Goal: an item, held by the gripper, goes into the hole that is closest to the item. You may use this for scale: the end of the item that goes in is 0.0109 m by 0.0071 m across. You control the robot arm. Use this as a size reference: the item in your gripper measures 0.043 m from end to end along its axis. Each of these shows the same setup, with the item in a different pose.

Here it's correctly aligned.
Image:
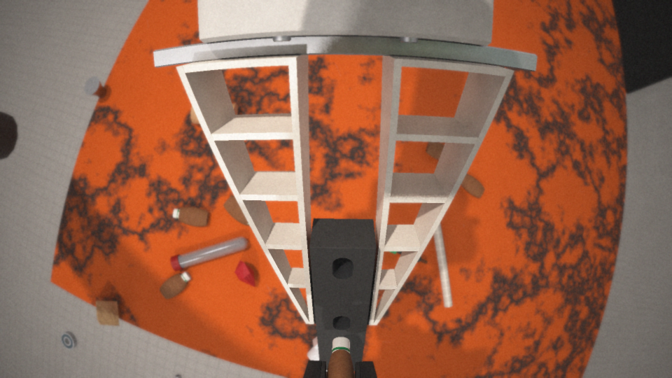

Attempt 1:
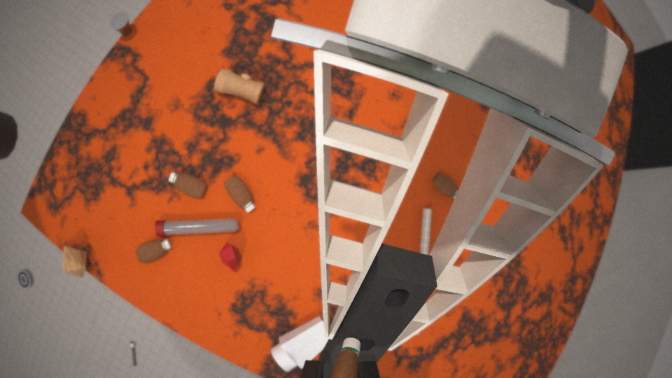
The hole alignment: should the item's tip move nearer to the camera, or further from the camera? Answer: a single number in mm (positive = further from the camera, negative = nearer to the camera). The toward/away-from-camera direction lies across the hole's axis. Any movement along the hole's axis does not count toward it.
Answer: 6.0

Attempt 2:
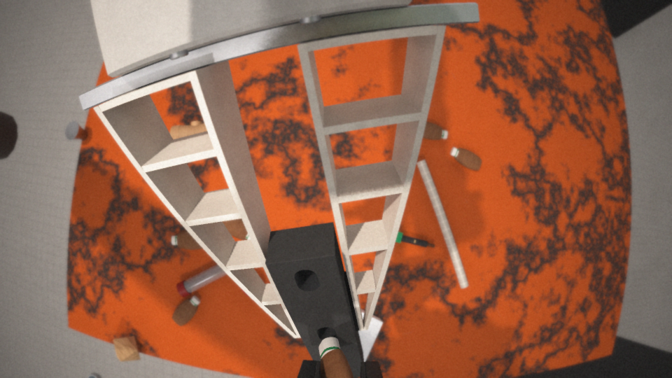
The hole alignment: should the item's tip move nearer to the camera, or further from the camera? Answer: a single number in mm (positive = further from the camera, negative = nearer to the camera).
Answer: -4.1

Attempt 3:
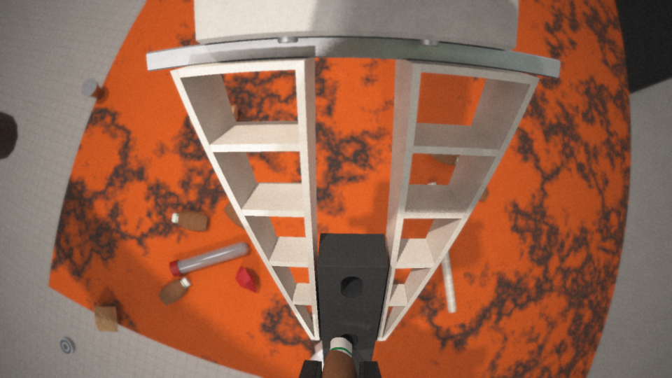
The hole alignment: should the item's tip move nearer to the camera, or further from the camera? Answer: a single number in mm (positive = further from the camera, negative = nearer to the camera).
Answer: -0.7

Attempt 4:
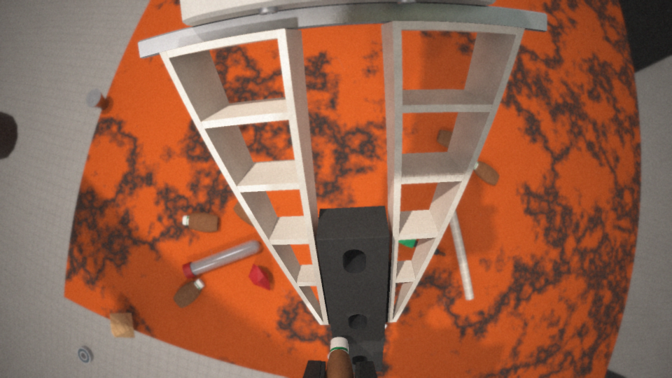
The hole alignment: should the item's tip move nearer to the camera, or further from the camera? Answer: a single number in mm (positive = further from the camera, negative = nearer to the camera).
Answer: -9.7

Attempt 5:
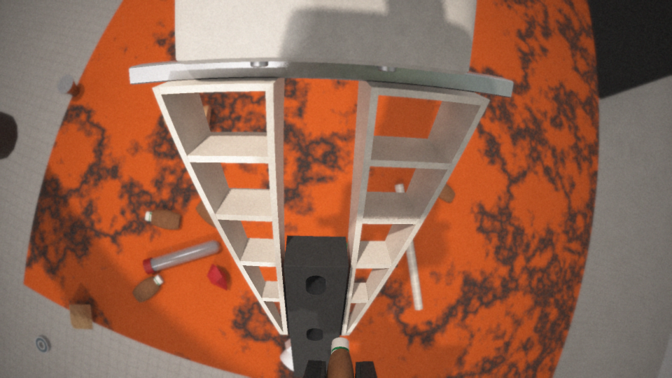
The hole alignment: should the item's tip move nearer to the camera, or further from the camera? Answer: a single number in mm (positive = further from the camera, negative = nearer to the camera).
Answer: 5.9

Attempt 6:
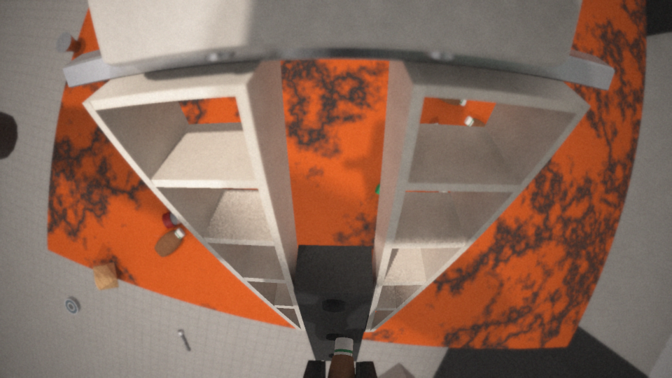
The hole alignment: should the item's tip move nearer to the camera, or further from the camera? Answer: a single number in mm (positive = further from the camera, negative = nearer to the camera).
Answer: 0.0

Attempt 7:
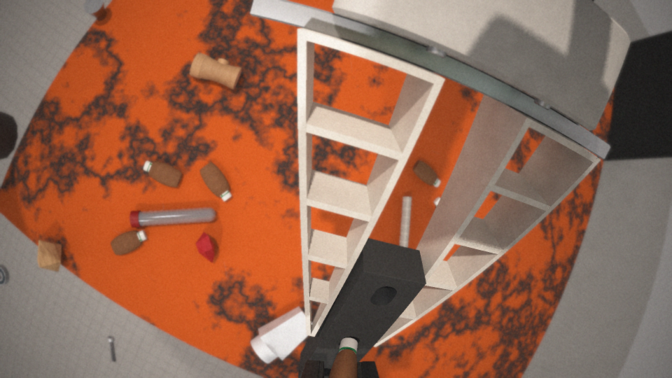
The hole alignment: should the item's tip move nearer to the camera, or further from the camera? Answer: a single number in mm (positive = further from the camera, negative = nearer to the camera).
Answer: 0.0
